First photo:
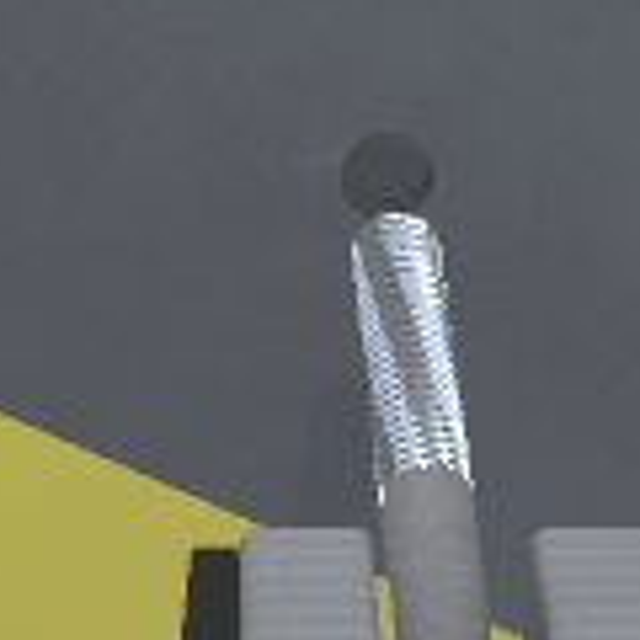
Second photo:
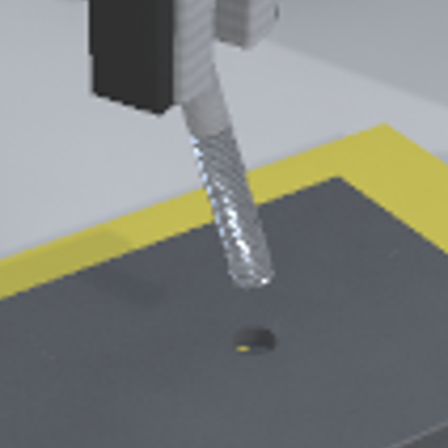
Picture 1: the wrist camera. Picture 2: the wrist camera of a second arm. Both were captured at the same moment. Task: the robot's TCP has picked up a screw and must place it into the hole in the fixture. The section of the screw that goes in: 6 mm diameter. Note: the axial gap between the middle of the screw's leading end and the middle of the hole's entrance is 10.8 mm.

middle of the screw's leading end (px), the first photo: (395, 243)
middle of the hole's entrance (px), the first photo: (387, 176)
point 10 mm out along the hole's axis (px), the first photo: (394, 238)
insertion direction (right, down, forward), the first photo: [0.00, -0.57, 0.82]
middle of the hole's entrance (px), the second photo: (254, 340)
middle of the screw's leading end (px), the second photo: (254, 278)
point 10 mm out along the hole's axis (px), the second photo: (254, 283)
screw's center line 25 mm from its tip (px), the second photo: (207, 117)
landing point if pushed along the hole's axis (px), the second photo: (253, 340)
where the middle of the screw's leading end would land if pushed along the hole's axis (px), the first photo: (387, 176)
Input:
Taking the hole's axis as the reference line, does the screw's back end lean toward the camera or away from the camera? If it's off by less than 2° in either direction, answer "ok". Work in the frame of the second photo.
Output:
away
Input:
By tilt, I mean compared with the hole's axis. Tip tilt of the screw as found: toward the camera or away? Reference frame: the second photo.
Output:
As found, the tip is tilted 6° toward the camera.
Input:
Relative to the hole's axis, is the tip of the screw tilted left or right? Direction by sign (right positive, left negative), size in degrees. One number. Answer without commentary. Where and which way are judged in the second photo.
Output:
15
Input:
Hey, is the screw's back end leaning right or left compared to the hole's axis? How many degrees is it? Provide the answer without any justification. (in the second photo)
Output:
left, 15°
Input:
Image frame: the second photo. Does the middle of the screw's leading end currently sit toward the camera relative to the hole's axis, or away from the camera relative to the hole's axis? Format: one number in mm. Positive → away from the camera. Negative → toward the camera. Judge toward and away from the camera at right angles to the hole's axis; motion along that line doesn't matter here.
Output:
0.0
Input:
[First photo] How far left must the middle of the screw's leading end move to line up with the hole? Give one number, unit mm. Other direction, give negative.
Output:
0.0
